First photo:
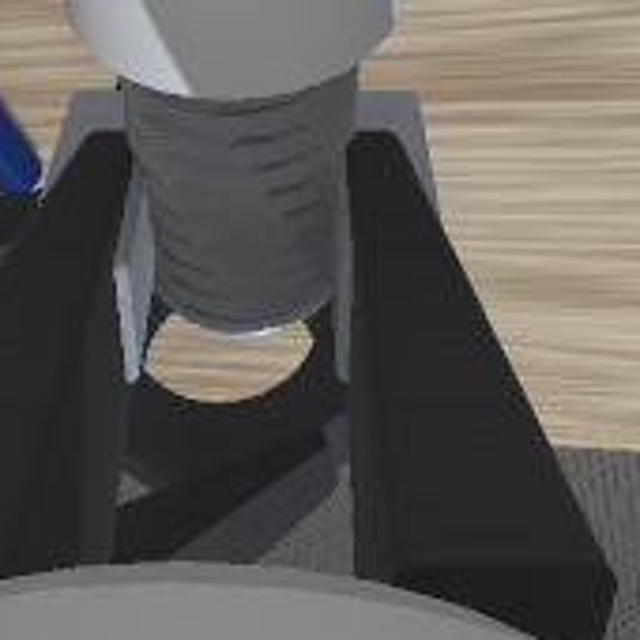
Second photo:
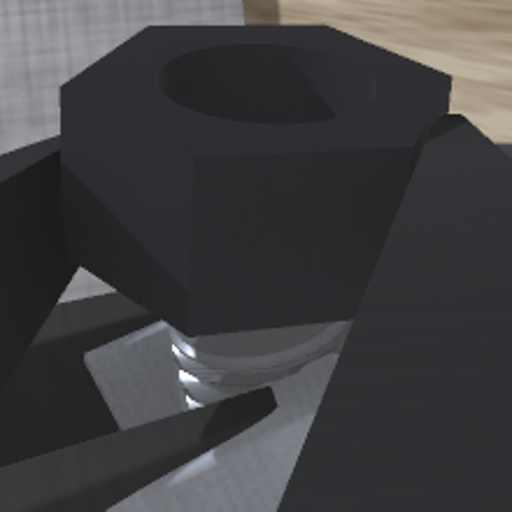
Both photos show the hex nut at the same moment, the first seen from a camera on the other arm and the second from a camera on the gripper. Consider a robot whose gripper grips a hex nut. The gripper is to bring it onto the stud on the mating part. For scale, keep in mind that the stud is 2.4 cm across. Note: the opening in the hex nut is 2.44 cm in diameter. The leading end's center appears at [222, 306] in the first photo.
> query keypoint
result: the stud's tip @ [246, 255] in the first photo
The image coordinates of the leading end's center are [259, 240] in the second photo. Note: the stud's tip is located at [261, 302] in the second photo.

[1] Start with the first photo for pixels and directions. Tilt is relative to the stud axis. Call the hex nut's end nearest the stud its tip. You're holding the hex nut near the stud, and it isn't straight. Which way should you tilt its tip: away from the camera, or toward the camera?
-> away
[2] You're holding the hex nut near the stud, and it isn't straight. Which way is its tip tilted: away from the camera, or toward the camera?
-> toward
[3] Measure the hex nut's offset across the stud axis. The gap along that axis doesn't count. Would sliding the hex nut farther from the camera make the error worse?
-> Yes
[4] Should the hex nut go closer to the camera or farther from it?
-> Closer
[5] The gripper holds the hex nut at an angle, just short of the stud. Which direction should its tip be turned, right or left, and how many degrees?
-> Right, 2 degrees
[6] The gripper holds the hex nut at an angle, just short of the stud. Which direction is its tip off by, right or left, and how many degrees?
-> Left, 2 degrees
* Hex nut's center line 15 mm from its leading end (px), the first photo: [229, 354]
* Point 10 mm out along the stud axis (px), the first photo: [249, 306]
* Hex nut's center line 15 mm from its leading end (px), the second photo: [266, 124]
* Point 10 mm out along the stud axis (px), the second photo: [250, 234]
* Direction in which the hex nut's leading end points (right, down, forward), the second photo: [-0.12, 0.93, 0.34]
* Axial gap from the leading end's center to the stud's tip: 0.0109 m
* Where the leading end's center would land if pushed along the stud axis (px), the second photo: [271, 315]
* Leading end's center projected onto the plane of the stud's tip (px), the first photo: [218, 251]
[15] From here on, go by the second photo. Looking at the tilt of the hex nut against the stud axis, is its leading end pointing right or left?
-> Left
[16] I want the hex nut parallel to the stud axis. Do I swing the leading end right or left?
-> Right
